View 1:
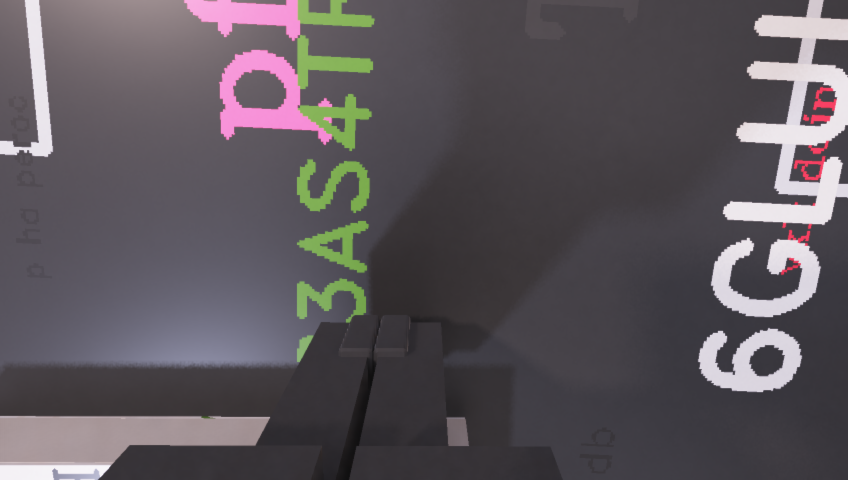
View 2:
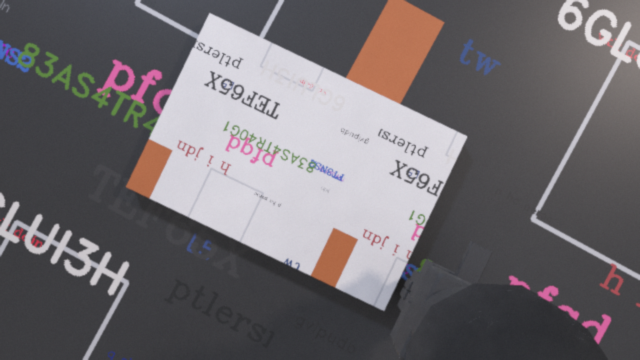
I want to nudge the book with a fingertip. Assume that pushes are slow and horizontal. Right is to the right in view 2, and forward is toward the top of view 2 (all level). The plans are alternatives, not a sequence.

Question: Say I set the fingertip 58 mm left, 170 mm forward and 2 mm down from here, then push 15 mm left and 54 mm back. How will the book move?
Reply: It slides along with almost no turn.

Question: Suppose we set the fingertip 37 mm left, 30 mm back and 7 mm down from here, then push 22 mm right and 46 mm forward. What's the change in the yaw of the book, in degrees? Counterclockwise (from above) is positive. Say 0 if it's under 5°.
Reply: 16

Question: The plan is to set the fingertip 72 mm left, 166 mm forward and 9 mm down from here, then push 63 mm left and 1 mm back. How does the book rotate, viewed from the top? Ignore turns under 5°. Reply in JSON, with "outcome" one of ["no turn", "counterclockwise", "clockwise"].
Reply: {"outcome": "counterclockwise"}

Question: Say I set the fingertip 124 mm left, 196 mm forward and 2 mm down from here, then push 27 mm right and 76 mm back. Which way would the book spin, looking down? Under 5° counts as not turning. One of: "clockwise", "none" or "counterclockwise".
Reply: counterclockwise

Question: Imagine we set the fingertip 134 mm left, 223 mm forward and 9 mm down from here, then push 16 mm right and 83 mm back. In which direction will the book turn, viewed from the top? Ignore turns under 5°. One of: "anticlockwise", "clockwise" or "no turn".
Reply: anticlockwise

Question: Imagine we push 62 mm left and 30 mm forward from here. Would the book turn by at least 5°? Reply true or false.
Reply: true
